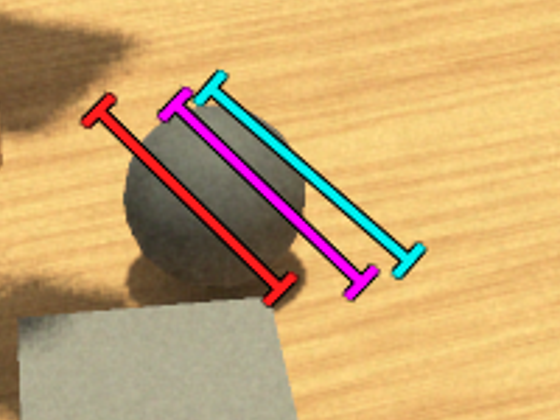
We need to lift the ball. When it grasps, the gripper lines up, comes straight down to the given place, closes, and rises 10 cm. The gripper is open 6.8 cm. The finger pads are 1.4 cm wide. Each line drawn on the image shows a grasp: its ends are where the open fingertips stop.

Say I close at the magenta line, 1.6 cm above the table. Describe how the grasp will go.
It's held firmly, and lifts cleanly.
